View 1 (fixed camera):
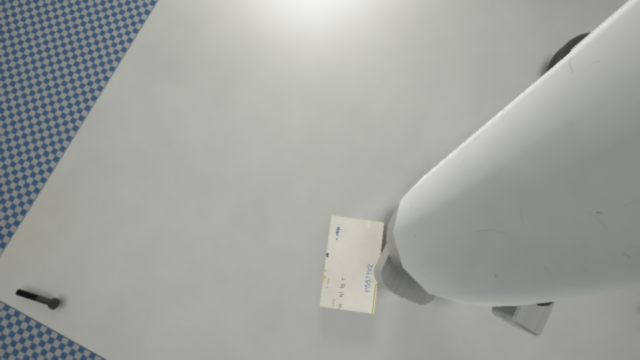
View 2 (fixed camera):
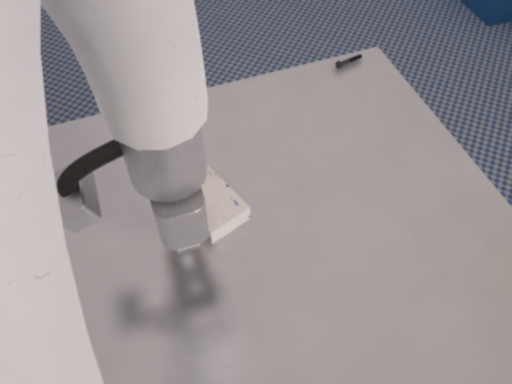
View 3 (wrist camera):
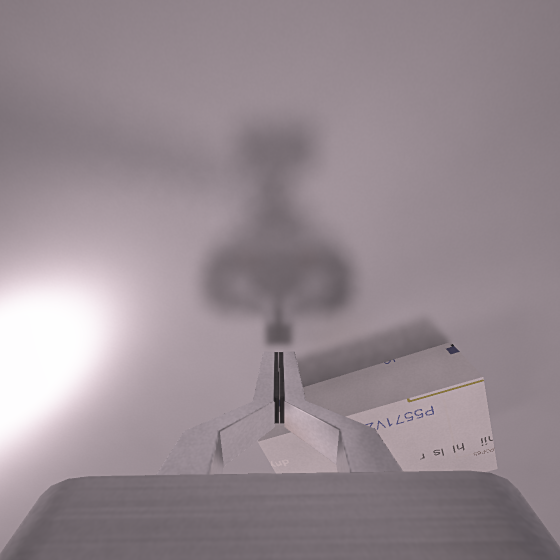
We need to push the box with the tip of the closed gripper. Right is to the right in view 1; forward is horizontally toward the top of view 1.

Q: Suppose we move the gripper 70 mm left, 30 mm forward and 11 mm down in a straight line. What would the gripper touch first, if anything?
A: The box
